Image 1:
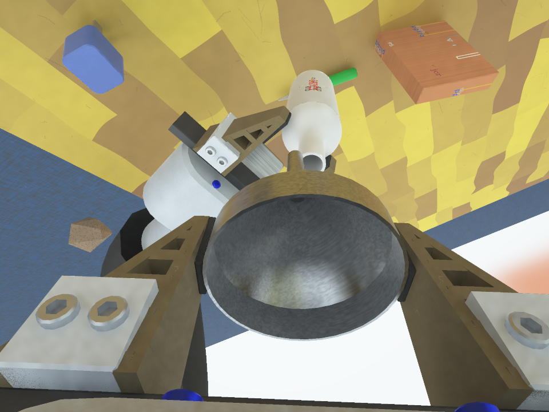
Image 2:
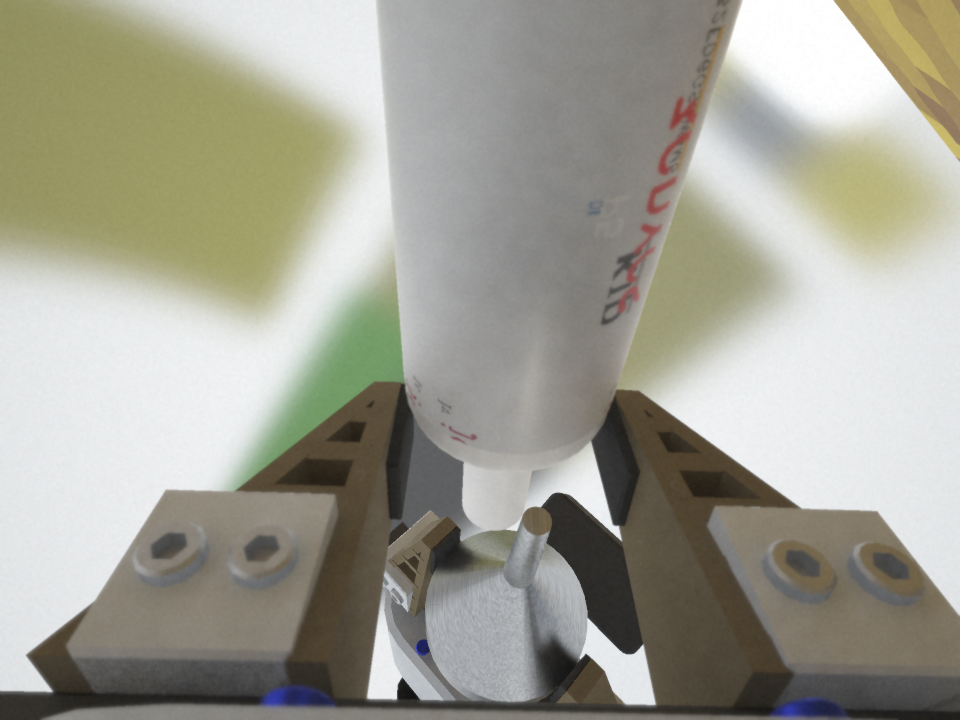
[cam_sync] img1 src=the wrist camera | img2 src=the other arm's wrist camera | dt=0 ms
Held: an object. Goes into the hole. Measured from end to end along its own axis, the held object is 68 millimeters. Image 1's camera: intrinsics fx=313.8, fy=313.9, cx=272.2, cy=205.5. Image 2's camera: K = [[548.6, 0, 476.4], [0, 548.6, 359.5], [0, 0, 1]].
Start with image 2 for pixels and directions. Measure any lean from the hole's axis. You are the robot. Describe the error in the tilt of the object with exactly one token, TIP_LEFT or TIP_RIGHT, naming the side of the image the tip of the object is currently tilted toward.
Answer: TIP_RIGHT

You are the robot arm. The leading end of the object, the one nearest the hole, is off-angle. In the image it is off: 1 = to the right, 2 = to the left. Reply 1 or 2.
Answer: 1

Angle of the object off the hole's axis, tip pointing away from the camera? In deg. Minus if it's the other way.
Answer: -3.8
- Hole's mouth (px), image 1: (311, 165)
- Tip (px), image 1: (295, 157)
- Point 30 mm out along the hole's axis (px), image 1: (311, 204)
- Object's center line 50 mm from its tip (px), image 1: (300, 232)
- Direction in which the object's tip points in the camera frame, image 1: [0.03, -0.55, 0.83]
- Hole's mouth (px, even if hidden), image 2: (493, 502)
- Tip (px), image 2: (537, 520)
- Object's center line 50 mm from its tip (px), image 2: (509, 598)
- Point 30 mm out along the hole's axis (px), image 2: (485, 568)
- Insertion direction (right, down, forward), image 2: [0.04, -0.71, -0.70]
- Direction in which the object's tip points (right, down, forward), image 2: [0.07, -0.65, -0.75]
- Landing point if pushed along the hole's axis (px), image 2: (540, 506)
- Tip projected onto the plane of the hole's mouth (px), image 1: (295, 151)
